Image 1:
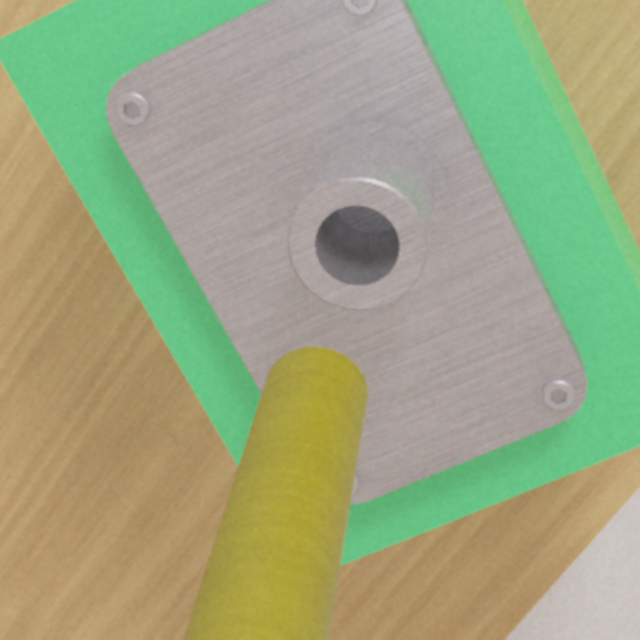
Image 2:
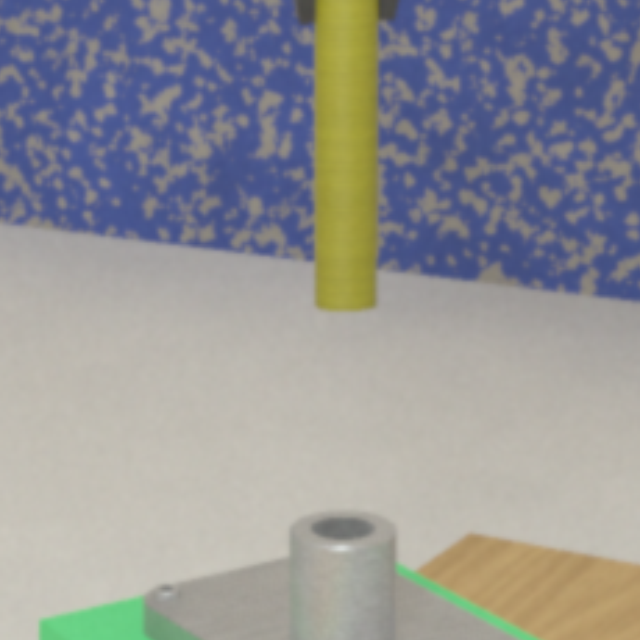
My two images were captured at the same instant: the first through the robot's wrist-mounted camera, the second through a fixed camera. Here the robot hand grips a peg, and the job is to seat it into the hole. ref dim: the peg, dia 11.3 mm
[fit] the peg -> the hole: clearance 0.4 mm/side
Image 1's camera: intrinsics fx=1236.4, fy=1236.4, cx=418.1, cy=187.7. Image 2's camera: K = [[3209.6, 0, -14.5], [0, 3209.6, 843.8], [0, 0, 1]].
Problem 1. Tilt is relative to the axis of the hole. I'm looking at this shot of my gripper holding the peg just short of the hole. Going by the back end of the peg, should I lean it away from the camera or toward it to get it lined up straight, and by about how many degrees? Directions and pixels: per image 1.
Toward the camera, 5°
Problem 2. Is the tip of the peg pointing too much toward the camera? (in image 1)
Yes
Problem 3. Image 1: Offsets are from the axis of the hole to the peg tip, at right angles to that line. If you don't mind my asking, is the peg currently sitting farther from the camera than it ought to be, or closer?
farther
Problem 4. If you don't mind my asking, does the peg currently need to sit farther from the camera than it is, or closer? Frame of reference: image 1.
closer
